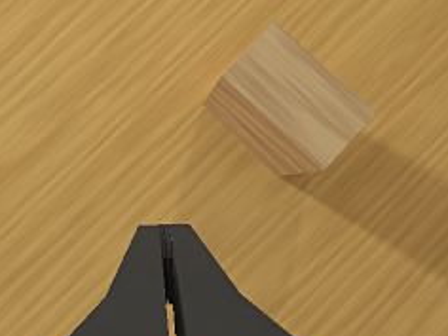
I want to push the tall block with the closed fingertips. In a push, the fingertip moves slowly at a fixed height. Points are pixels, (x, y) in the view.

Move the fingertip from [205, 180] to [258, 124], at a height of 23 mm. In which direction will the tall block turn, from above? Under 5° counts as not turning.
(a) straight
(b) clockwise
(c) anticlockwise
a
